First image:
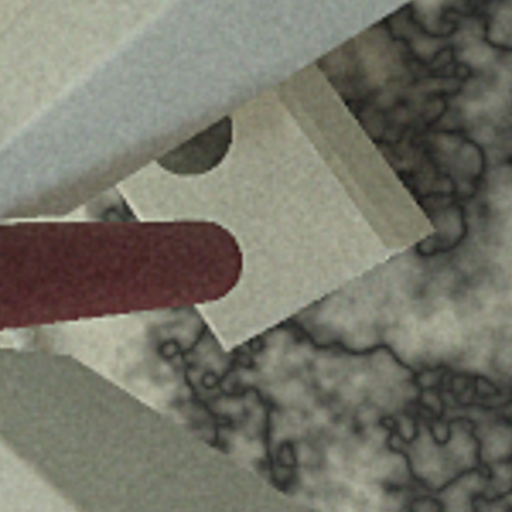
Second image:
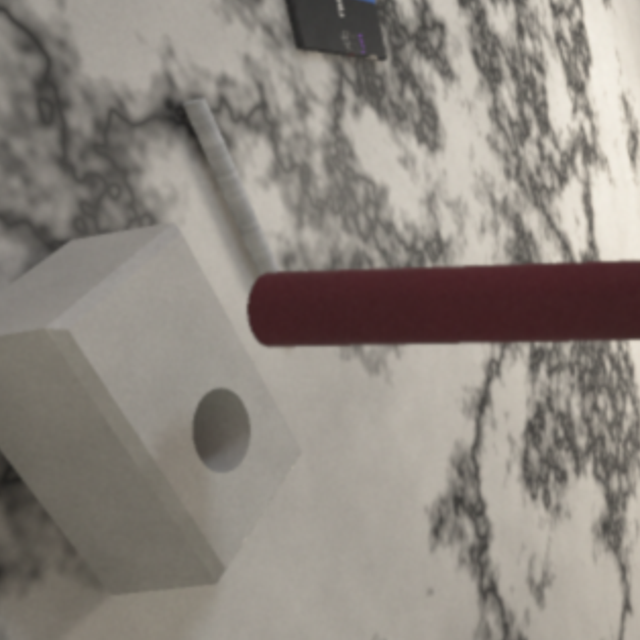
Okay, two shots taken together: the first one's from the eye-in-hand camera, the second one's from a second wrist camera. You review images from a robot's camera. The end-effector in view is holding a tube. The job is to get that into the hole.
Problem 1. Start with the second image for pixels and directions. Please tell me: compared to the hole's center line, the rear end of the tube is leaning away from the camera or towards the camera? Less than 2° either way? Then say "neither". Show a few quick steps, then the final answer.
If it were straight, the tube would be seen about 56° from end-on
It's seen about 56° from end-on
Its rear end leans 56 - 56 = 0°
Answer: neither
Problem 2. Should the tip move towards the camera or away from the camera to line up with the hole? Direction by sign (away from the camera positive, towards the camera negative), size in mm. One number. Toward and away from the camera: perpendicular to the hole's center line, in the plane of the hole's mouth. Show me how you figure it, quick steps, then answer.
The second image: tip at [271, 309], hole at [222, 430]
The first image: tip at [201, 261], hole at [187, 131]
Let g be the gap along the axis, d the offset away from the second image's camera, and s the offset downward in the second image
s ≈ -22.5 mm
In the second image it looks 10.0 mm out along the axis: 0.8 g + 0.6 d + 0.04 s = 10.0
In the first image it looks 1.7 mm out along the axis: 0.37 g + 0.92 d - 0.11 s = 1.7
Solving: g = 20.4 mm, d = -9.1 mm
Answer: 9.1
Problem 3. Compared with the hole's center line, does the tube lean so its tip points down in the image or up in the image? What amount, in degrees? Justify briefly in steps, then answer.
Tip at [271, 309]
50 mm back along its center line: [516, 303]
If it were straight, that would be at [513, 271]
The difference has a component of 32.3 px down in the image
At about 5.36 px/mm, that's 32.3 / 5.36 = 6.0 mm
Its rear end leans asin(6.0 / 50) = 7° that way, so its tip points up in the image
Answer: Up, 7°
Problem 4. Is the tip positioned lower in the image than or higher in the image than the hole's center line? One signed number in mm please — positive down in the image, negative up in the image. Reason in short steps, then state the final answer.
Tip at [271, 309], hole at [222, 430]
Gap along the axis ≈ 20.8 mm
Pushed straight in, it lands at [176, 324]
Its miss has a component of 111.0 px up in the image
Scale that way ≈ 4.93 px/mm
Offset = 111.0 / 4.93 = 22.5 mm
Answer: -22.5
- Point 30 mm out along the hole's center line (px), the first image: [122, 143]
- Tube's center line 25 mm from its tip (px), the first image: [143, 265]
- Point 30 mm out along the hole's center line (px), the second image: [355, 411]
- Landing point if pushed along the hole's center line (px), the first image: [242, 245]
